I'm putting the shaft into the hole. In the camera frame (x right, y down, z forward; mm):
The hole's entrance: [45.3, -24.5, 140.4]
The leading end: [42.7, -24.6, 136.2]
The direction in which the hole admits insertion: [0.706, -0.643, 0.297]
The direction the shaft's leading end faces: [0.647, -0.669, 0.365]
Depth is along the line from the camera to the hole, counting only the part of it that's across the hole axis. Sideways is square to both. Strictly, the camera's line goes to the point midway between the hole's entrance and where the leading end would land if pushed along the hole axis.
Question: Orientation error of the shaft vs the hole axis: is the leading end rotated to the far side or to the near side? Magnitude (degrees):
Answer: 4° to the far side
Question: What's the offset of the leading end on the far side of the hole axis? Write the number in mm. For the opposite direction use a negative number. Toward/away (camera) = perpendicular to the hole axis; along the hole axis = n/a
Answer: -3.5
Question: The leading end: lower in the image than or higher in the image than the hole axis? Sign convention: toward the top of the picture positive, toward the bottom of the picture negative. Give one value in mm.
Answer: +1.5
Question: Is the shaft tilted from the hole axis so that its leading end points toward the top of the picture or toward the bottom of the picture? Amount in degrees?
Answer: 4° up
